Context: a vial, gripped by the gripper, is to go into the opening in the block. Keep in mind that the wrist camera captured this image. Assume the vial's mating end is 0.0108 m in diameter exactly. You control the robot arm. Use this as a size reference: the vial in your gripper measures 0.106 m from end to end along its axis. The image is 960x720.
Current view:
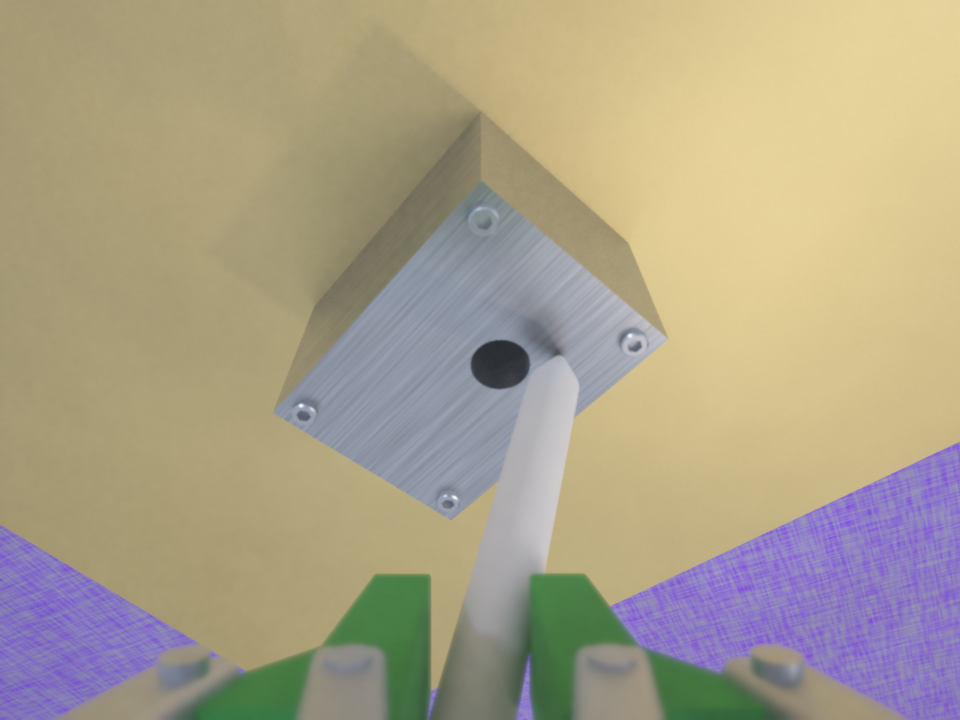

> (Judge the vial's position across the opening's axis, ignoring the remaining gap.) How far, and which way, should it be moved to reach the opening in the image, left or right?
13 mm left
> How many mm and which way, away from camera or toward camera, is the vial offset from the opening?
1 mm toward the camera.
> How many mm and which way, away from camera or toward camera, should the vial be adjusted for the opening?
1 mm away from the camera.
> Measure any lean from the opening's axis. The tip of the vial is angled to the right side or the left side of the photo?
It is angled to the right side.
